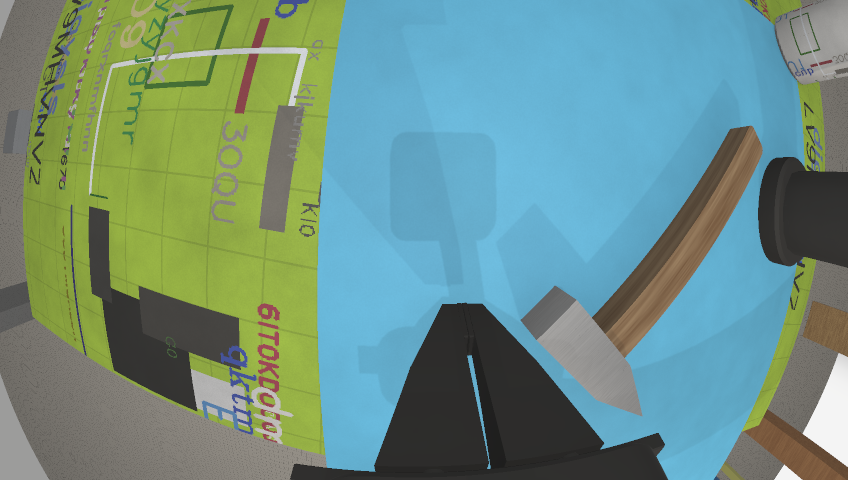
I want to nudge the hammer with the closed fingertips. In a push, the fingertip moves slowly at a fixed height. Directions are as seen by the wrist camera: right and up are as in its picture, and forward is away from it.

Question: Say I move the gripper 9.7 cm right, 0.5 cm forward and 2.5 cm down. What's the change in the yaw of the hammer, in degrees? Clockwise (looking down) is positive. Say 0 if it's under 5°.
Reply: 0

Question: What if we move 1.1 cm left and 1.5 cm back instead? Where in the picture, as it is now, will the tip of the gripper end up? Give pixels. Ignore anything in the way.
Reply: (440, 320)

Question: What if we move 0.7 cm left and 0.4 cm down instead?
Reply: (446, 319)
